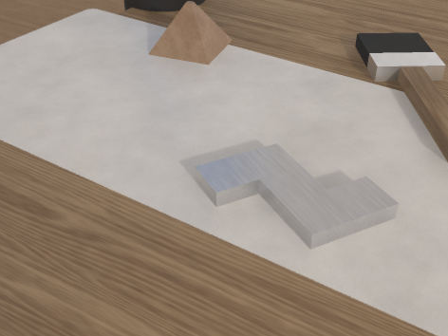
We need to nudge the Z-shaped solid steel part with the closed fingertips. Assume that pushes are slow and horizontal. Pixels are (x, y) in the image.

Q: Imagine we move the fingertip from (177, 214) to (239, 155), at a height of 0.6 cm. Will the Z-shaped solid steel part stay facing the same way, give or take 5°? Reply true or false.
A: false
